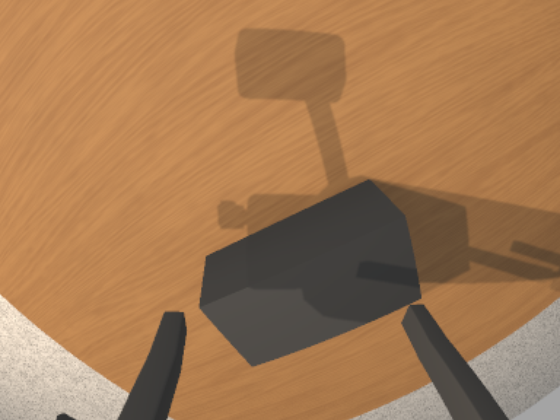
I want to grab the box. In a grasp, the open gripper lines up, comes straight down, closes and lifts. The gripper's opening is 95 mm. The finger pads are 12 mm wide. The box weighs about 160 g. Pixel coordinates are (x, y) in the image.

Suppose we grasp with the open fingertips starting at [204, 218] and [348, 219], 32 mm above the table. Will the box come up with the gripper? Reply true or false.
false
